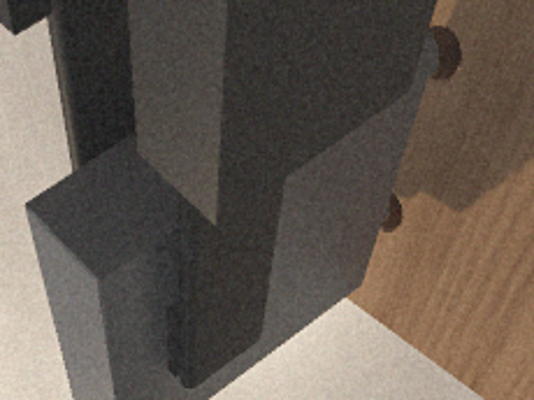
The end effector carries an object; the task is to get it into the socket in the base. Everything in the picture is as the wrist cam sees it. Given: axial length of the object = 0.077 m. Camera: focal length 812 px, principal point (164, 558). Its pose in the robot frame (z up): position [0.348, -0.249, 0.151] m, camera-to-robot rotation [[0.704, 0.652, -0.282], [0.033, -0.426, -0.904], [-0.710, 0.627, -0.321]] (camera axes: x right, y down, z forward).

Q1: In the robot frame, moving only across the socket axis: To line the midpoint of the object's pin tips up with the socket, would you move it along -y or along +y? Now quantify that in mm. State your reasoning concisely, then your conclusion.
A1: Move toward the bottom of the picture ≈ 2.3 mm, along [0.85, -0.52, 0.00]
Move to the far side ≈ 3.4 mm, along [-0.52, -0.85, 0.00]
y: 2.3 × -0.52 + 3.4 × -0.85 = -4.1 mm
=> -y, 4.1 mm
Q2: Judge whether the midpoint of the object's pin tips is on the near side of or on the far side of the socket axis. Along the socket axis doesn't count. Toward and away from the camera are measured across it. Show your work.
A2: Tip at (396, 133), socket at (408, 140)
Gap along the axis ≈ 5.3 mm
Pushed straight in, it lands at (413, 120)
Its miss has a component of 14.7 px to the near side
Scale that way ≈ 4.26 px/mm
Offset = 14.7 / 4.26 = 3.5 mm
=> Near side
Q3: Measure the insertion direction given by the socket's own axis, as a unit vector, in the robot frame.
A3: [0.00, 0.00, -1.00]
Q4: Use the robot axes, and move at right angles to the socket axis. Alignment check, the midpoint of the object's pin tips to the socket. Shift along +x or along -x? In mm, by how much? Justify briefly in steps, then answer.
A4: Move toward the bottom of the picture ≈ 2.3 mm, along [0.85, -0.52, 0.00]
Move to the far side ≈ 3.4 mm, along [-0.52, -0.85, 0.00]
x: 2.3 × 0.85 + 3.4 × -0.52 = 0.2 mm
=> +x, 0.2 mm
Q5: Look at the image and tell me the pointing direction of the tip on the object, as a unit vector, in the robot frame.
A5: [0.09, 0.11, -0.99]
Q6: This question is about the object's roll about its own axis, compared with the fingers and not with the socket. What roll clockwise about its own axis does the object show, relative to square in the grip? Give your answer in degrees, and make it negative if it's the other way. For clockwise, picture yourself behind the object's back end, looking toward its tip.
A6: 0
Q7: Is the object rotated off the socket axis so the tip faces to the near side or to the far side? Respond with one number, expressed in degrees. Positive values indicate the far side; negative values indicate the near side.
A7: -8
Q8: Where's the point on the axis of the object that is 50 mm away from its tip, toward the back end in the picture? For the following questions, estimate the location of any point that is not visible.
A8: (199, 273)
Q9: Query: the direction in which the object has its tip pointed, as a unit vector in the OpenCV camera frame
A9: [0.77, -0.61, 0.19]
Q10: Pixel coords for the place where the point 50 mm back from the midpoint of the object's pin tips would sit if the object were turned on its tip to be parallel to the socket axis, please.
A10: (218, 265)
